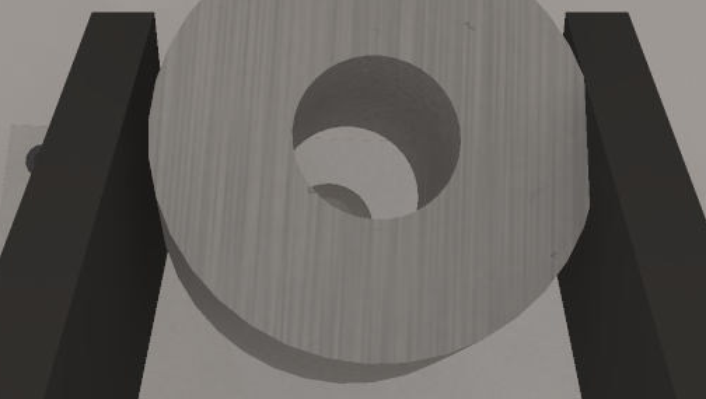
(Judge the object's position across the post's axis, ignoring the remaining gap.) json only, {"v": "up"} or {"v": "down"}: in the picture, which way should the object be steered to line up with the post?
{"v": "down"}

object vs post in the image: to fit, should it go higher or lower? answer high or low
low

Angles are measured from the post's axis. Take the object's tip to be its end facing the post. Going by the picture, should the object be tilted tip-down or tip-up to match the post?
tip-down

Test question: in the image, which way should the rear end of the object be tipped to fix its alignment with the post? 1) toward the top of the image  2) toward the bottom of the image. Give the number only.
1

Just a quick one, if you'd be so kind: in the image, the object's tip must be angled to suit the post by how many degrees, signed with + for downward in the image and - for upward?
+2°

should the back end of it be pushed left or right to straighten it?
left

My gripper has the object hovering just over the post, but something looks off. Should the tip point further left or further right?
Further right.

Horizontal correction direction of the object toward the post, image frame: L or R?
L

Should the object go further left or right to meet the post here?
left
